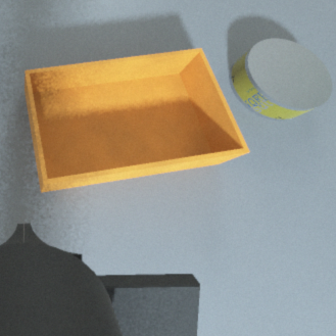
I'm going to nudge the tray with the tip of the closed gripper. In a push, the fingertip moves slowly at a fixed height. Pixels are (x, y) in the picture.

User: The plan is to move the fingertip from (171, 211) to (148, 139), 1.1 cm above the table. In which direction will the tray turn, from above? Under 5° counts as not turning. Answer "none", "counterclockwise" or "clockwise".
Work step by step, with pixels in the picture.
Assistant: In the picture, it goes mostly up.
The center of mass is at (121, 120).
The push's line passes right of the center of mass.
Pushing up, right of the center of mass, turns it counterclockwise.
Answer: counterclockwise
